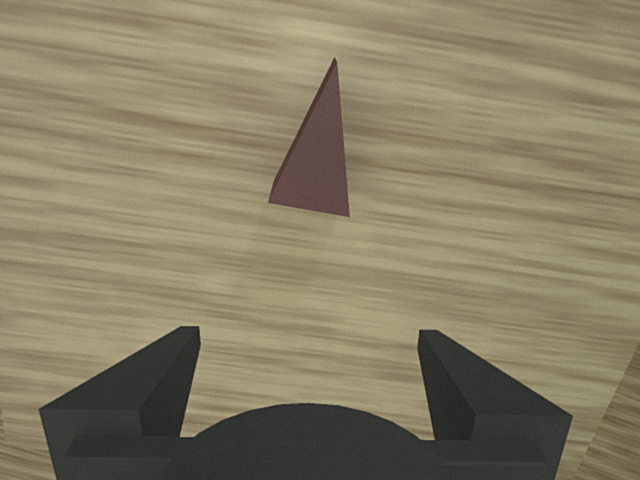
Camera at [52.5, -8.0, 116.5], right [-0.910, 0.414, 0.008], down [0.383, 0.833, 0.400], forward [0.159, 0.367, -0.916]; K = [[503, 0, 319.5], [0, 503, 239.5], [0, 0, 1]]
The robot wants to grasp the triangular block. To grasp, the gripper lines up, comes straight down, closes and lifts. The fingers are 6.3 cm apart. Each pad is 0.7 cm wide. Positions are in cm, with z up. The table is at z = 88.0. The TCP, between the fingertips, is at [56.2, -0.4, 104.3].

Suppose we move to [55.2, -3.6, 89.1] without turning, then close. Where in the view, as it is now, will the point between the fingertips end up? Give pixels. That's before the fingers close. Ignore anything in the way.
[303, 123]

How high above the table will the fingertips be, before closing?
1.1 cm

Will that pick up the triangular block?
Yes

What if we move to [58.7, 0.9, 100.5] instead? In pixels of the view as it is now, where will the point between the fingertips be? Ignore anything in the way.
[263, 330]

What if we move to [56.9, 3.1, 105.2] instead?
[337, 453]
